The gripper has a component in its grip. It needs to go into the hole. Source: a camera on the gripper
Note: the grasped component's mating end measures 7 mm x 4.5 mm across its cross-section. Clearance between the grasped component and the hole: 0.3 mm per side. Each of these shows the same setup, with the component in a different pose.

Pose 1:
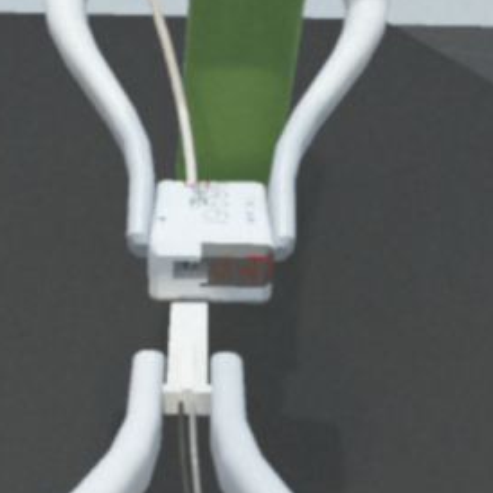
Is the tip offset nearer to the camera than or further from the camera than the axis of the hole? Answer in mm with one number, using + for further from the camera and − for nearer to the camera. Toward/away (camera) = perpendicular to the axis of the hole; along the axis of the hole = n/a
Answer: 0.3
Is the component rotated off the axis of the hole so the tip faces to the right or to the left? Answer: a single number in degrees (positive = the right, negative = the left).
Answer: 0

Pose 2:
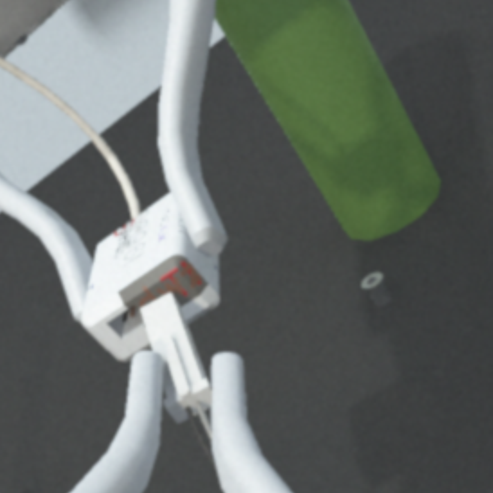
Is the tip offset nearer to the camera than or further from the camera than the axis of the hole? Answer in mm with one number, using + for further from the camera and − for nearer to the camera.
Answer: -6.1
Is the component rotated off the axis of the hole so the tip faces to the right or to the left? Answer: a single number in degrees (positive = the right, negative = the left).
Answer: -14

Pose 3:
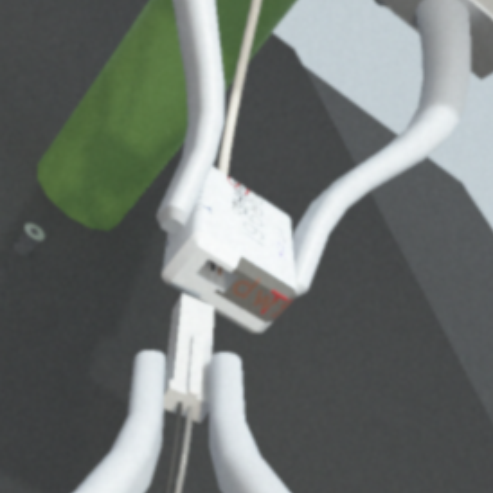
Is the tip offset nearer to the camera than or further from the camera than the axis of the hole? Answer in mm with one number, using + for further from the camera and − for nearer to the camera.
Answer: 0.3
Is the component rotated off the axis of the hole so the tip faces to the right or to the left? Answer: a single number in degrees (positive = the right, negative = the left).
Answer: 0

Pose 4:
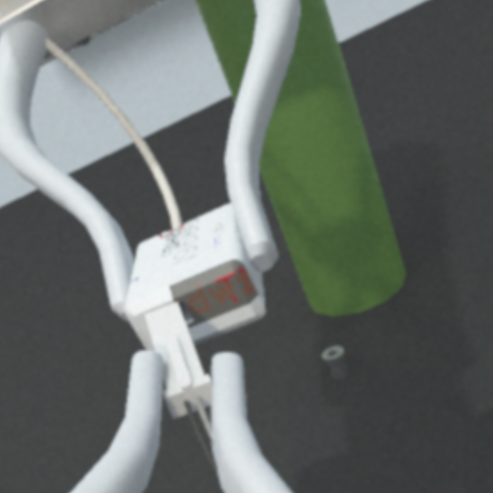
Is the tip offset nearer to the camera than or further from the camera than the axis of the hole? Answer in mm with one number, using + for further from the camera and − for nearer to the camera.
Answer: -2.4
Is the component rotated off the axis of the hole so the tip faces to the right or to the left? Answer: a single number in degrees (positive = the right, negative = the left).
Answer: -13

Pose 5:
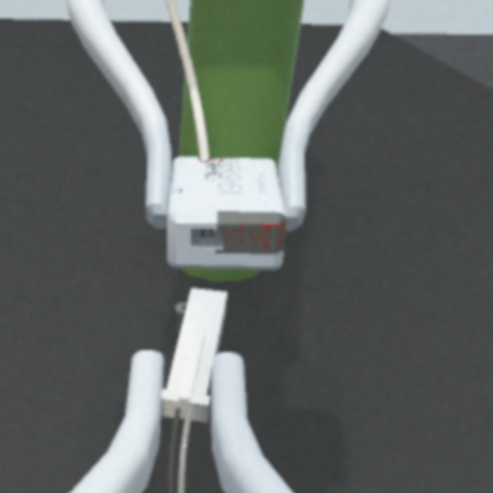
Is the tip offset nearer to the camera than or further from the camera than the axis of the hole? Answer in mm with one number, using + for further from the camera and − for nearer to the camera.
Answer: -2.2
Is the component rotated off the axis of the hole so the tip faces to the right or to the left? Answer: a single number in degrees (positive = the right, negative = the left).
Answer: 9
